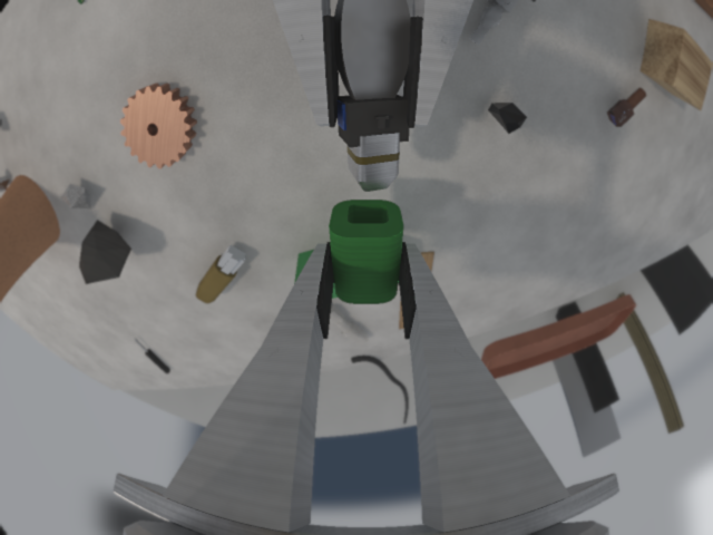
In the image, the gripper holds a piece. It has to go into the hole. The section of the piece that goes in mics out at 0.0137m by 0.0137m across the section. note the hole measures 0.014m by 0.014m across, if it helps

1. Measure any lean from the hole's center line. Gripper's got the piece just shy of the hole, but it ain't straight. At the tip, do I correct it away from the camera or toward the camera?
Toward
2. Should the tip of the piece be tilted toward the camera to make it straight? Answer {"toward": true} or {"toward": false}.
{"toward": true}
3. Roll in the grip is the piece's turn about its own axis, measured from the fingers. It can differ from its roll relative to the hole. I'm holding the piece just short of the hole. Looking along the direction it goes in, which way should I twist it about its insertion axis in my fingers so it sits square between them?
Clockwise
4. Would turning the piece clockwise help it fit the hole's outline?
Yes.
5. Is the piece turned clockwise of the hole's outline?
No.
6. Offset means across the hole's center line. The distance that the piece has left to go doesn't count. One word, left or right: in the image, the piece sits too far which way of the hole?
right
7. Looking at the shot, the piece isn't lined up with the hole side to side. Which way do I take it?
Left
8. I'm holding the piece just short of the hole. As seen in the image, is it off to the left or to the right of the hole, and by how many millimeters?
To the right, 1.5 mm
